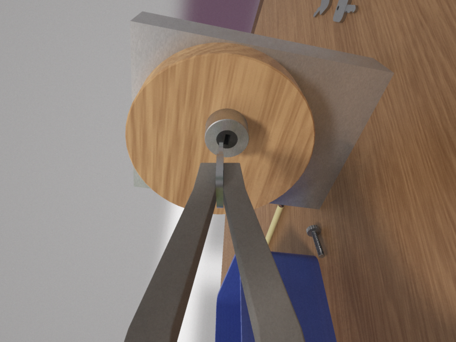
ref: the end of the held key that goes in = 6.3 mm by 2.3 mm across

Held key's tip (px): (221, 142)
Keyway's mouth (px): (226, 139)
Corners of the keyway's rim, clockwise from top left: (225, 134), (230, 134), (228, 144), (223, 144)
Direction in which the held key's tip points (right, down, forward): [0.00, -0.69, 0.72]
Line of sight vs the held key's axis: 38°
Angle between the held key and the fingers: 0°
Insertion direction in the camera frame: [-0.02, -0.62, 0.79]
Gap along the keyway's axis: 3.1 mm
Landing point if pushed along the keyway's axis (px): (221, 139)
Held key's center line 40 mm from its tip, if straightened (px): (221, 190)
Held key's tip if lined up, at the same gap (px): (227, 142)
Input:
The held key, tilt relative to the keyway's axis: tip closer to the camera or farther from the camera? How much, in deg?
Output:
Closer, 5°
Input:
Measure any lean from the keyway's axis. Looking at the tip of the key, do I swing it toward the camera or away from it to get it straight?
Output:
Away
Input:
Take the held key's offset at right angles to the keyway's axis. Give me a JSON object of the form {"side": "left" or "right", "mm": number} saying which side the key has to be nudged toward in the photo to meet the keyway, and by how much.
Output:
{"side": "right", "mm": 3.3}
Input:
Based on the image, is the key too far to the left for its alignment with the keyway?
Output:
Yes
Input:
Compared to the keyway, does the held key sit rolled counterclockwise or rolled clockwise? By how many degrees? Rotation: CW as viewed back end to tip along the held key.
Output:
Counterclockwise, 11°
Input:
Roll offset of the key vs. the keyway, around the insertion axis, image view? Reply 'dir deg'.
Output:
ccw 11
